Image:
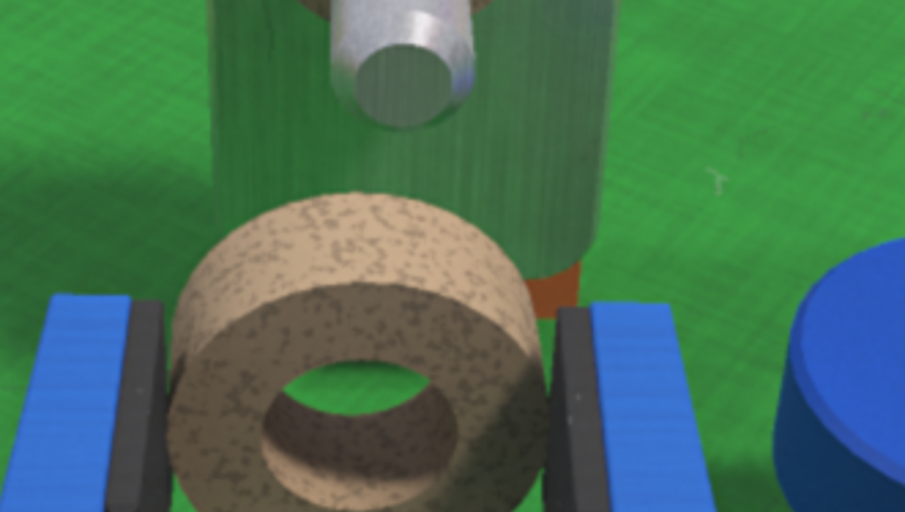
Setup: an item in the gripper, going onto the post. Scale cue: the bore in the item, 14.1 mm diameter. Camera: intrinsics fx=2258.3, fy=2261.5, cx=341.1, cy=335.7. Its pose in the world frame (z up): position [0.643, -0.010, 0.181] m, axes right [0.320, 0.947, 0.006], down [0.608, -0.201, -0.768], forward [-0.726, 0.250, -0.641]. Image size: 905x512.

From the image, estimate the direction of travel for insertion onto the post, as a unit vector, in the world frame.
[-0.95, 0.32, 0.00]
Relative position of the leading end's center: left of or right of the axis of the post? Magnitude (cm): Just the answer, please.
Left, 0.45 cm
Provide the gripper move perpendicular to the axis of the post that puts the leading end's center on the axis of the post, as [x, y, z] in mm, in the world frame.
[1.4, 4.2, 0.1]
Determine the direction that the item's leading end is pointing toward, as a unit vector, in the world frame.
[-0.96, 0.29, -0.04]
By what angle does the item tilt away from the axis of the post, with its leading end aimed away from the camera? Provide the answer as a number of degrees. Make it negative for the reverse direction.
2
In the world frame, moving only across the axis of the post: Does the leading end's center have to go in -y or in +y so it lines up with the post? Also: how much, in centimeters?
+y, 0.42 cm
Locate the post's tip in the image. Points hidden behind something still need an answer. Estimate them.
(403, 85)
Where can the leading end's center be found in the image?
(353, 342)
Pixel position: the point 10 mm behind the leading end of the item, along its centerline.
(358, 428)
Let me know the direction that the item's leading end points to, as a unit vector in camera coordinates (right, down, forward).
[-0.03, -0.61, 0.79]
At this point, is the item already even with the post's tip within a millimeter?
No
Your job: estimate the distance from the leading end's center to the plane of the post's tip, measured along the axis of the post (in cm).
3.46 cm
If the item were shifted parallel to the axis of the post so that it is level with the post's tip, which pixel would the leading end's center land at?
(351, 86)
